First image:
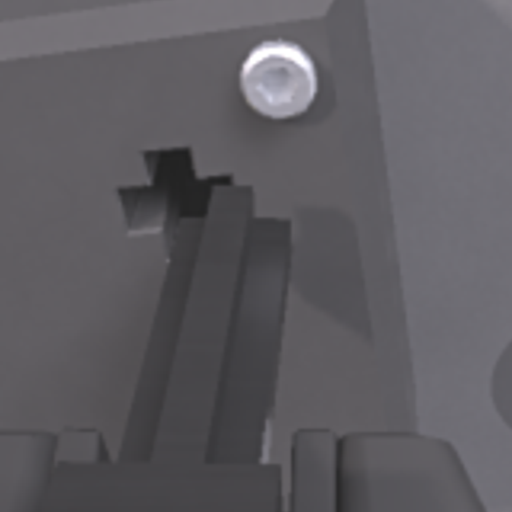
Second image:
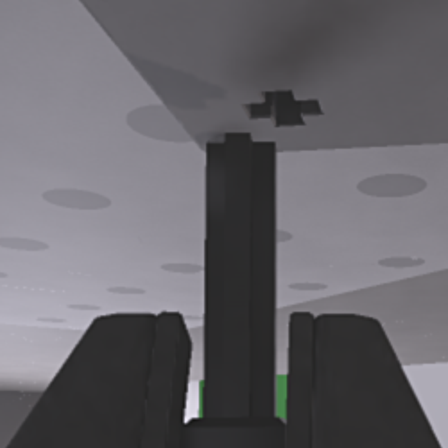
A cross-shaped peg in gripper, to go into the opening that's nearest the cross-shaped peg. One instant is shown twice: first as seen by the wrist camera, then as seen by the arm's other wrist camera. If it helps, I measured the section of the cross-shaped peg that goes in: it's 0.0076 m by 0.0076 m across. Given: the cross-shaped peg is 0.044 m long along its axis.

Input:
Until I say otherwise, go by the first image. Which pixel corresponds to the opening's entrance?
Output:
(178, 205)

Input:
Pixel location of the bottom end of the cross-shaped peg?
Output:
(237, 235)

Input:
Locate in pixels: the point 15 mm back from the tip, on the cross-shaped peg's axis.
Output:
(213, 359)

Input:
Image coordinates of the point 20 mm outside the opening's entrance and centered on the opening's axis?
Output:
(140, 364)

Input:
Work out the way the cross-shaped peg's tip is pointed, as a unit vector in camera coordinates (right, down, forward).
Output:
[0.02, -0.65, 0.76]

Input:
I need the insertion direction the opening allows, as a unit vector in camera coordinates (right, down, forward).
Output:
[0.01, -0.65, 0.76]

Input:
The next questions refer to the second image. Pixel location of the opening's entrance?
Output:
(283, 109)

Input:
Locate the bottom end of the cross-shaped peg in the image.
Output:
(242, 146)

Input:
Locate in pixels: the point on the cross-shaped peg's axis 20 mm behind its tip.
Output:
(241, 323)

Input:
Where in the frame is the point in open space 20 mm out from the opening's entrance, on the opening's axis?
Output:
(281, 284)

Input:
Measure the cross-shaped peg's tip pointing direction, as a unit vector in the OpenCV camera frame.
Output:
[-0.01, -0.99, 0.12]

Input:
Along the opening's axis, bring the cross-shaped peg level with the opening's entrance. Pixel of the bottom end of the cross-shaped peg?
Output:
(242, 109)

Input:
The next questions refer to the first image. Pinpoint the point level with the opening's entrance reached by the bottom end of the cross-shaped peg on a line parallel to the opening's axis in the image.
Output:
(241, 205)

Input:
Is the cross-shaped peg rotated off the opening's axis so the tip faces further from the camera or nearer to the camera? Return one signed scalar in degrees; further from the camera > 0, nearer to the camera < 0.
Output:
0

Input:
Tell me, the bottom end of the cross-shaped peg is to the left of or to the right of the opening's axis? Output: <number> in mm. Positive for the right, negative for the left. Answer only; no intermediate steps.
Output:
4.4

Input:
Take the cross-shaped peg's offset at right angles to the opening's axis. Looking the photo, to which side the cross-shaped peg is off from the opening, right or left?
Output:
Right

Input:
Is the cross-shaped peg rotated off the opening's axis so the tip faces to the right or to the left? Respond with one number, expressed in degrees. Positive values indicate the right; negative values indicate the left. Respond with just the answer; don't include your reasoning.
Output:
1

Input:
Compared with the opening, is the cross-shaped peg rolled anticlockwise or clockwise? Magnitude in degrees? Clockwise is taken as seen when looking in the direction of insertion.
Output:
Clockwise, 8°

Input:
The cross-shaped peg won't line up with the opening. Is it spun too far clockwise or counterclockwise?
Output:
It's spun 8° too far clockwise.

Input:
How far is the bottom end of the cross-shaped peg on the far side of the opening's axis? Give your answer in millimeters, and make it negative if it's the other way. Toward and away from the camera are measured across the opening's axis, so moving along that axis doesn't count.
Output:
-1.2

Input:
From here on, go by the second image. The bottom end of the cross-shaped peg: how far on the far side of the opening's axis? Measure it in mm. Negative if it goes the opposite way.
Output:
0.5
